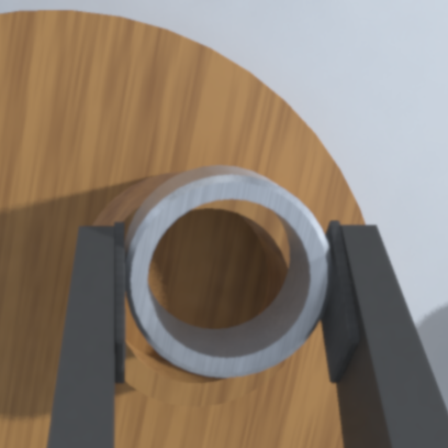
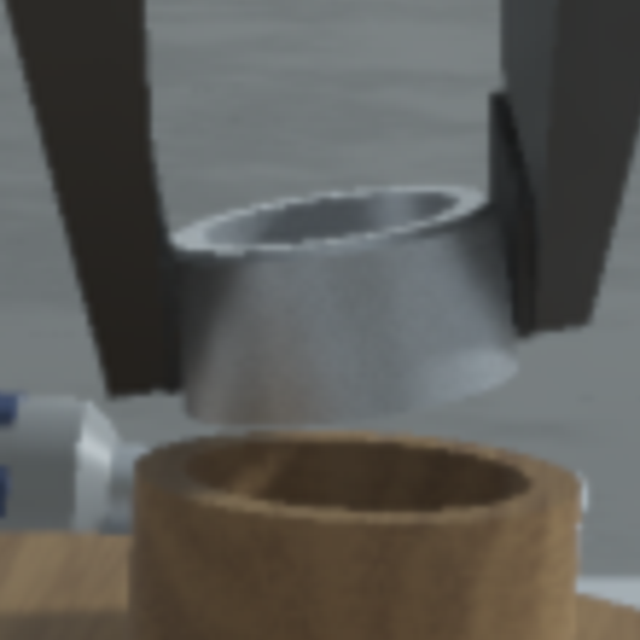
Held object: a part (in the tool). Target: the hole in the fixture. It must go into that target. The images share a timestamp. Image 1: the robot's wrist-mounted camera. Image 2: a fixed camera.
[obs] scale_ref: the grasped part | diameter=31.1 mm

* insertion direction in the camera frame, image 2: [-0.05, 1.00, 0.04]
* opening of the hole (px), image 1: [204, 297]
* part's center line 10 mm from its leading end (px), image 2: [337, 280]
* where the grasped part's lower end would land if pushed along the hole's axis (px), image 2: [348, 456]
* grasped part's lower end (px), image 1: [216, 259]
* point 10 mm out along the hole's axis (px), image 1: [221, 312]
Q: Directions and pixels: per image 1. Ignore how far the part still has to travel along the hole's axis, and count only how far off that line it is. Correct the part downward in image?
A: Yes
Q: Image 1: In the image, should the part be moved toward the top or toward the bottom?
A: Bottom
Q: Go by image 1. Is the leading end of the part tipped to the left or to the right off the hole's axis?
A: right
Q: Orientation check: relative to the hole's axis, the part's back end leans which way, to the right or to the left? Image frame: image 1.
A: left
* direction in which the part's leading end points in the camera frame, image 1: [0.02, -0.22, 0.98]
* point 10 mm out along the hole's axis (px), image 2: [363, 365]
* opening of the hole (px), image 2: [358, 474]
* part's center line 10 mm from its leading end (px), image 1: [224, 271]
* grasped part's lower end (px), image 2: [351, 387]
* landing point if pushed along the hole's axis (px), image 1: [205, 251]
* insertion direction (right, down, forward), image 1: [-0.16, -0.22, 0.96]
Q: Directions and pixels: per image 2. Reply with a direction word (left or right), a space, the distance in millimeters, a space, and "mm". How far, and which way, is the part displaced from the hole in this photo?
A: left 1.0 mm
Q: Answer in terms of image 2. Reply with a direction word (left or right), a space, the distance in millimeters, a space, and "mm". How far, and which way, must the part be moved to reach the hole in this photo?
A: right 1.0 mm
